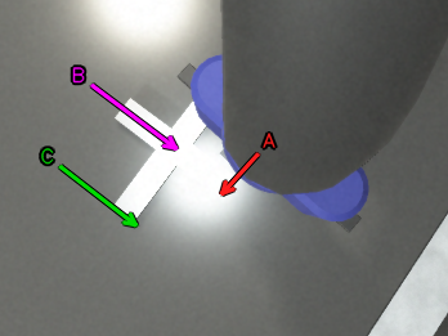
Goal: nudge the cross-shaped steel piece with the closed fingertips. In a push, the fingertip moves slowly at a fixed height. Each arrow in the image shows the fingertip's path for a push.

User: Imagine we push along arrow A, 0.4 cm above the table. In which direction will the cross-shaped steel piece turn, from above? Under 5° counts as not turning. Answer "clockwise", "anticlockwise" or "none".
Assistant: clockwise
